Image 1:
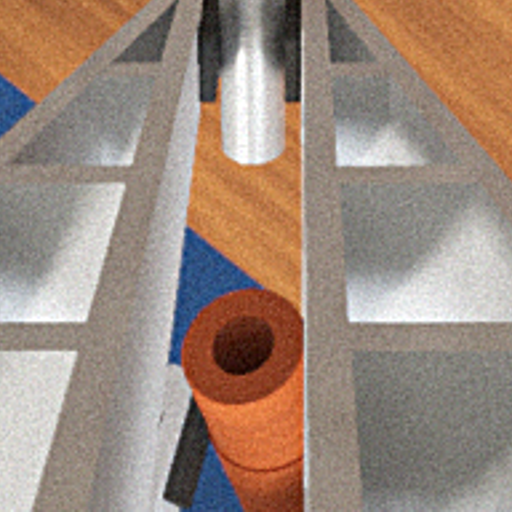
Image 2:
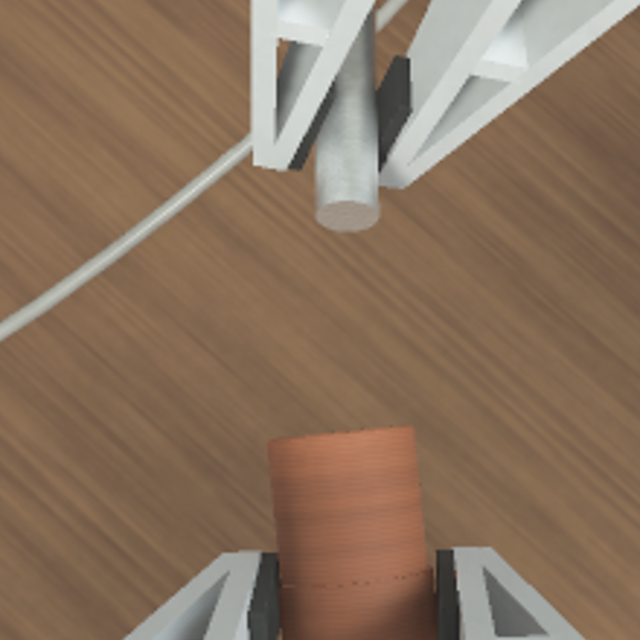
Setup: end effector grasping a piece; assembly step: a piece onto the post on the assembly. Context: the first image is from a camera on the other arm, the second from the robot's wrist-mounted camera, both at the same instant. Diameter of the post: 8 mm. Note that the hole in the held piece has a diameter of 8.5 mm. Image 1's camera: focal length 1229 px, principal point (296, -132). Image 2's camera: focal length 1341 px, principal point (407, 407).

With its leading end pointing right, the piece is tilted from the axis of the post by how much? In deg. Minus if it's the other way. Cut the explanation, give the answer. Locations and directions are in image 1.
-11.8
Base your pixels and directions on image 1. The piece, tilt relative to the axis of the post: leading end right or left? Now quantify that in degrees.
Left, 11.8°
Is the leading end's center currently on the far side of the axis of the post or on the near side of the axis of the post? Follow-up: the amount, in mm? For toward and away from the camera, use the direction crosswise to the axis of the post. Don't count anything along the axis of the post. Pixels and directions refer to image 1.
Near side, 2.2 mm
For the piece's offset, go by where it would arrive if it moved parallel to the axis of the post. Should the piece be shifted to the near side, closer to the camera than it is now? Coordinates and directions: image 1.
No
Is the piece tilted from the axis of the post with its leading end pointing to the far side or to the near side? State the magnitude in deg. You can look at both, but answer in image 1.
Near side, 16.8°
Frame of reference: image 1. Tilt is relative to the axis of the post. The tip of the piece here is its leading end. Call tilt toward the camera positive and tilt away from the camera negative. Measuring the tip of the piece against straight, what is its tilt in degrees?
+16.8°
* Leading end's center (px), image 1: (243, 344)
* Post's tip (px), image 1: (253, 144)
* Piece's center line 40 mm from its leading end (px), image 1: (299, 484)
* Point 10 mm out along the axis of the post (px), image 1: (254, 211)
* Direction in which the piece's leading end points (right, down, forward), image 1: [-0.19, -0.77, -0.61]
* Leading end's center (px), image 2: (339, 432)
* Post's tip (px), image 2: (347, 216)
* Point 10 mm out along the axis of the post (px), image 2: (347, 288)
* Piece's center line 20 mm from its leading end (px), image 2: (357, 604)
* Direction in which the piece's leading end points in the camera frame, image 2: [-0.10, -0.99, 0.01]
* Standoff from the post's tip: 29.6 mm
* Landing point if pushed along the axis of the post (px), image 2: (339, 206)
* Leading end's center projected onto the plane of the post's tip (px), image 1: (239, 155)
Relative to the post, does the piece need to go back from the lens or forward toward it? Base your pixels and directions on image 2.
Back from the lens, 2.7 mm.
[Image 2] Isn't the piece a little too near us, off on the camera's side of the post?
Yes
